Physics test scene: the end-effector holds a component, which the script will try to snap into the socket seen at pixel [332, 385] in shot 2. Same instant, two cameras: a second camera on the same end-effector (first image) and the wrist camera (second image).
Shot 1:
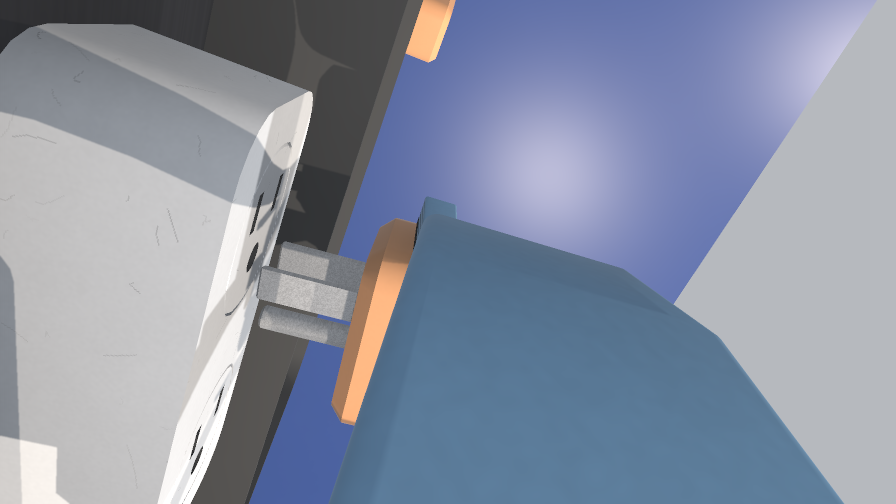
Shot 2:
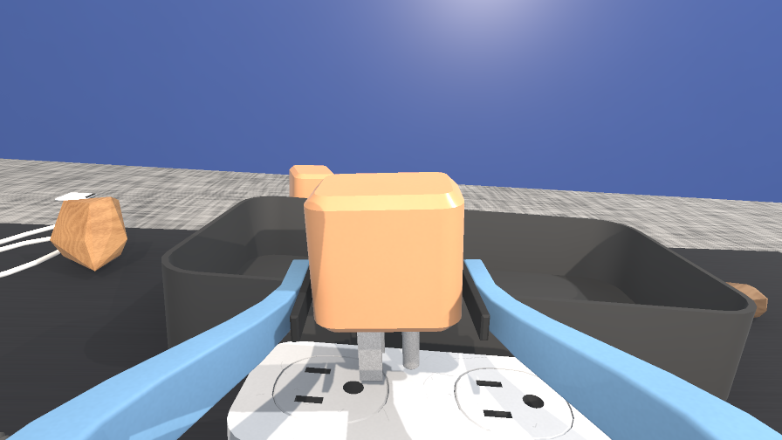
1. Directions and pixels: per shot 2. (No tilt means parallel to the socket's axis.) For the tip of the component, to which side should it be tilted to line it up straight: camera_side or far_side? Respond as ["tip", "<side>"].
["tip", "camera_side"]

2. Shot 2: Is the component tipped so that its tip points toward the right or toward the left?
Its tip points toward the right.

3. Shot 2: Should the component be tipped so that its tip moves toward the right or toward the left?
Its tip should move toward the left.

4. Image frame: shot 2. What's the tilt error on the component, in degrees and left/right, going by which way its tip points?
6° right

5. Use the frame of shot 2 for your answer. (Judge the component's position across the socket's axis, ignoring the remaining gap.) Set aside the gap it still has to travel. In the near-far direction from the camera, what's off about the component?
It's too far from the camera.

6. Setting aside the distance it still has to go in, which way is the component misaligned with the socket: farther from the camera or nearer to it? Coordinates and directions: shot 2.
Farther

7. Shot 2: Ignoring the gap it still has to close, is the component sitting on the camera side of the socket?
No

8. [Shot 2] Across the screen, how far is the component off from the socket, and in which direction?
16 mm to the right

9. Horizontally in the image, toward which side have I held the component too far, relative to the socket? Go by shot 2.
The right.

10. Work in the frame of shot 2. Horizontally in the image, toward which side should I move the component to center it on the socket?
The left.
